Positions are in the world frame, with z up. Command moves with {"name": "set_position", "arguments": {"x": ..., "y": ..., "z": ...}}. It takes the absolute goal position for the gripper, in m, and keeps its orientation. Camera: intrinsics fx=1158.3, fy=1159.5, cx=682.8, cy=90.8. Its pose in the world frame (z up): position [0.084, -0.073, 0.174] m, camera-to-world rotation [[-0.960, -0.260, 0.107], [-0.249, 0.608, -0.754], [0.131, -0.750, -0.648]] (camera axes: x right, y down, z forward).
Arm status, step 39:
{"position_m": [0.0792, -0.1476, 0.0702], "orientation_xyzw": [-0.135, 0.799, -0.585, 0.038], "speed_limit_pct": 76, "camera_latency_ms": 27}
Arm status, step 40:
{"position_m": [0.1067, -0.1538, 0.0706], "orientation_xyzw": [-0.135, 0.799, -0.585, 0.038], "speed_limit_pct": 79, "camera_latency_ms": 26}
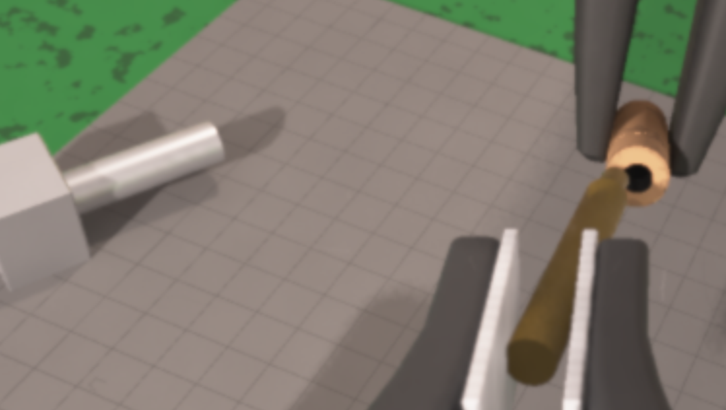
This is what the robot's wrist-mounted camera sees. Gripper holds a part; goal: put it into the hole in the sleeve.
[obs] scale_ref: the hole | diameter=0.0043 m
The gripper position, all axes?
[0.1067, -0.1538, 0.0706]

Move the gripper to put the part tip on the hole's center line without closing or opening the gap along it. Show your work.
Now at [0.1067, -0.1538, 0.0706]
Move by [-0.0029, -0.0008, 0.0002]
x: 0.1067 - 0.0029 = 0.1038
y: -0.1538 - 0.0008 = -0.1546
z: 0.0706 + 0.0002 = 0.0708
Answer: {"name": "set_position", "arguments": {"x": 0.1038, "y": -0.1546, "z": 0.0708}}
